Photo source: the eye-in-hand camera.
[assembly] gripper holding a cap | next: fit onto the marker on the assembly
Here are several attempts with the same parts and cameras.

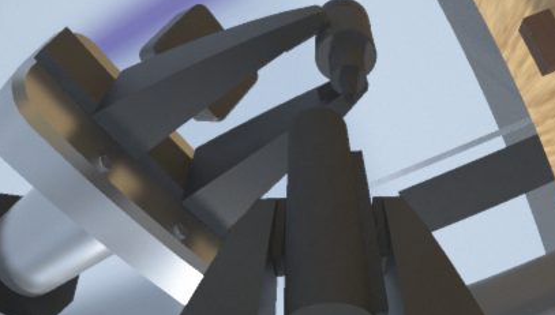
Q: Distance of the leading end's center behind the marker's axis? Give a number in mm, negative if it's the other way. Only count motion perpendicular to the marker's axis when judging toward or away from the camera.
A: 8
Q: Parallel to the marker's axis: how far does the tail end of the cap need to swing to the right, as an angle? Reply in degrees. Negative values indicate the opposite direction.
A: -2
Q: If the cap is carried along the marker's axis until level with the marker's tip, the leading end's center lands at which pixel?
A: x=318, y=126
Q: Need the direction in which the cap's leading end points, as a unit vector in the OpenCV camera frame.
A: [-0.03, -0.65, 0.76]

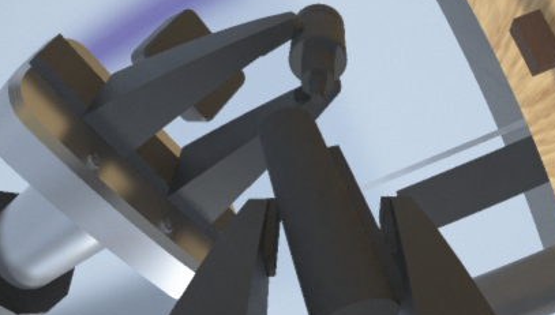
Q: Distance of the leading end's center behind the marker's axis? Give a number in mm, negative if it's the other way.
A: 4
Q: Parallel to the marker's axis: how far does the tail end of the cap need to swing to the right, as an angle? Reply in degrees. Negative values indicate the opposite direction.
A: -15
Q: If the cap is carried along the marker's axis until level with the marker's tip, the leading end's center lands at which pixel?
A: x=289, y=111
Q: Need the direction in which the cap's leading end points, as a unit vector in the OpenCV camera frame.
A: [-0.26, -0.65, 0.72]
